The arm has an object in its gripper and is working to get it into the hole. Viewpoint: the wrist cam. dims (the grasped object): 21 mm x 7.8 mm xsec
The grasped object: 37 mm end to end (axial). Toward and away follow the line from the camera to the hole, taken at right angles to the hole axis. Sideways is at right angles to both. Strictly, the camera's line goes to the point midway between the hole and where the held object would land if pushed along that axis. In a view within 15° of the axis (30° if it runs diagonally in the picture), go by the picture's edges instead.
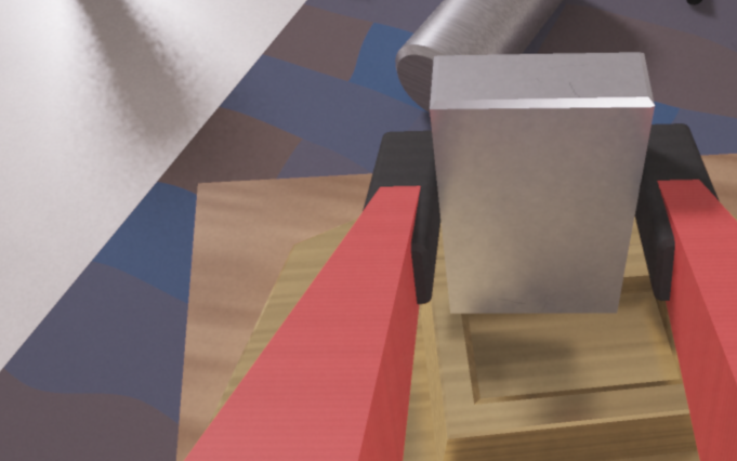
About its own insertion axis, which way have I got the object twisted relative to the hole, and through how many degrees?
Clockwise, through 9 degrees.

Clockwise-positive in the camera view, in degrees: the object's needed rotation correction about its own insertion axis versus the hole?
-9°

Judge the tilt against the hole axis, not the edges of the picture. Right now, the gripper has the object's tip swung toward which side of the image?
Right

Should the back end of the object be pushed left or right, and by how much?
Right, 9°

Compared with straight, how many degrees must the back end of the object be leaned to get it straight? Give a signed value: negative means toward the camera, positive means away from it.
-2°

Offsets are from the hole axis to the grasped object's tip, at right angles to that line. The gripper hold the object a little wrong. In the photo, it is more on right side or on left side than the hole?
Left side
